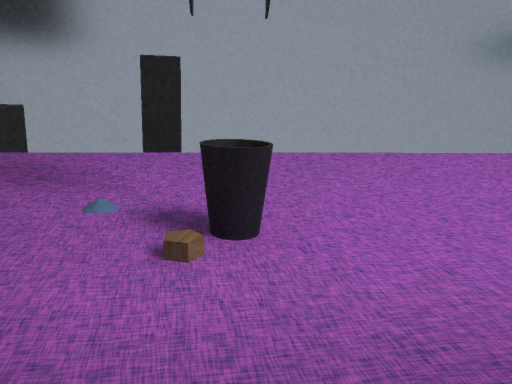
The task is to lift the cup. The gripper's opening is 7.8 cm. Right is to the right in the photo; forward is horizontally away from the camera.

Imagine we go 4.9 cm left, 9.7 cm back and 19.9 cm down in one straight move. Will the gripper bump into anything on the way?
Yes
